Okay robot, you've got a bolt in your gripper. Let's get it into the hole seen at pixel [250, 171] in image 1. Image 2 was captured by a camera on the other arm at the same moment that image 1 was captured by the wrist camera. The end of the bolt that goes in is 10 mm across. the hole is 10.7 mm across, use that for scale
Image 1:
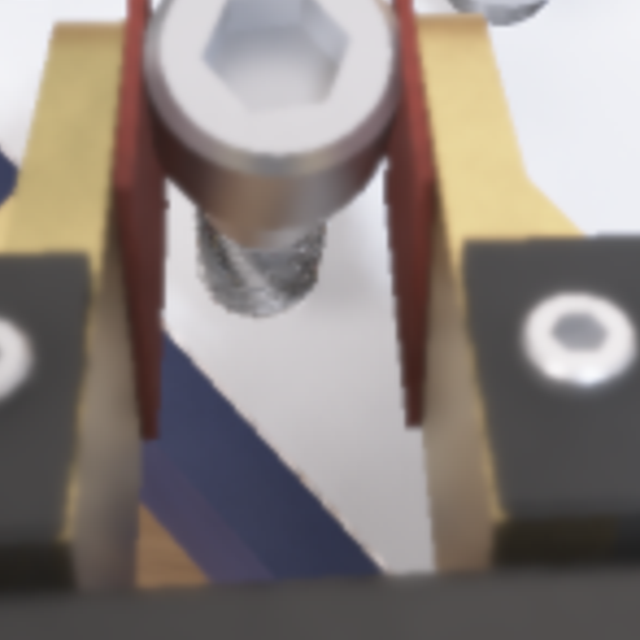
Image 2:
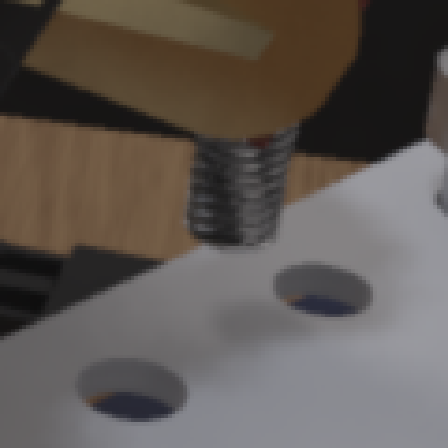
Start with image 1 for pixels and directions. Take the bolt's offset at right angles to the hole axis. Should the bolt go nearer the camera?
No

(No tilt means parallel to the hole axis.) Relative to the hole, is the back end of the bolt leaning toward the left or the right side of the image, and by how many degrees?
Toward the right side, 3 degrees
